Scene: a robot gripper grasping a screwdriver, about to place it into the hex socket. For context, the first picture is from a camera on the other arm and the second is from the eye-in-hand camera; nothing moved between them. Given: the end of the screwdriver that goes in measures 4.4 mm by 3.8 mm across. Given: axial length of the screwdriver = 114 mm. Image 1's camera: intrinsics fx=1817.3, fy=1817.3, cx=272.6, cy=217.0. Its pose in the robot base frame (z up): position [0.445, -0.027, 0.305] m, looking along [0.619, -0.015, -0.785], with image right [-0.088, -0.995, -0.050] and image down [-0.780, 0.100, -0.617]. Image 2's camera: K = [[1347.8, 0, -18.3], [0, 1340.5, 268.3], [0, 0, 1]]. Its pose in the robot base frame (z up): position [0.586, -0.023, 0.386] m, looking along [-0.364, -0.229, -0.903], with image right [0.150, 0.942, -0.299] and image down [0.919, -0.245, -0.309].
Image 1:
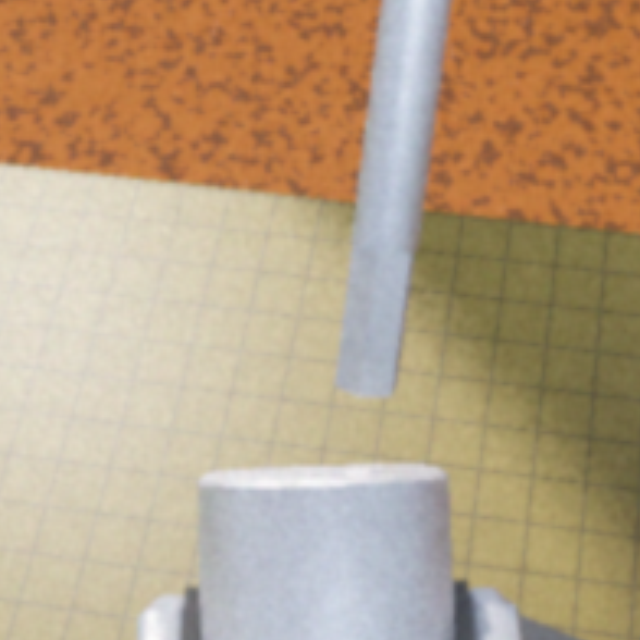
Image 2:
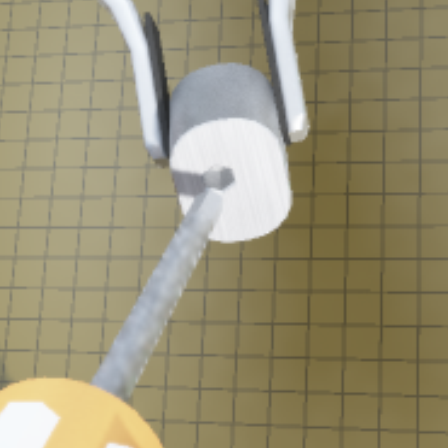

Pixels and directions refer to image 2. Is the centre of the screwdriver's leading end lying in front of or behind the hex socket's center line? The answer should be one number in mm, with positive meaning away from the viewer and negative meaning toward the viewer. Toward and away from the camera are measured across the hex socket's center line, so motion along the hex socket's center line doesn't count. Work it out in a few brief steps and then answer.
Image 2: tip at (210, 202), hex socket at (218, 179)
Image 1: tip at (365, 389), hex socket at (347, 472)
Let g be the gap along the axis, d the offset away from image 2's camera, and s the offset to the right in image 2
s ≈ -1.4 mm
In image 2 it looks 3.3 mm out along the axis: 0.57 g + 0.82 d = 3.3
In image 1 it looks 5.5 mm out along the axis: 1.0 g + 0.04 d + 0.01 s = 5.5
Solving: g = 5.5 mm, d = 0.2 mm
So: +0.2
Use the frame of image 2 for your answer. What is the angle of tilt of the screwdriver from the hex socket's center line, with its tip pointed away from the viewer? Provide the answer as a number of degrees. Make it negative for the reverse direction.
+16
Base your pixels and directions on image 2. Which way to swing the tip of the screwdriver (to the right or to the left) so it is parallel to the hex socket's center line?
left
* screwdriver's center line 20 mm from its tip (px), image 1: (404, 95)
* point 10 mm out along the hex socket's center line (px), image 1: (342, 323)
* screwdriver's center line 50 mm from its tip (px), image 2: (128, 354)
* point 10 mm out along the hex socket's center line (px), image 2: (220, 219)
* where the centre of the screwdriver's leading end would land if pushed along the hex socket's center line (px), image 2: (208, 180)
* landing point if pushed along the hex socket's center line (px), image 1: (368, 472)
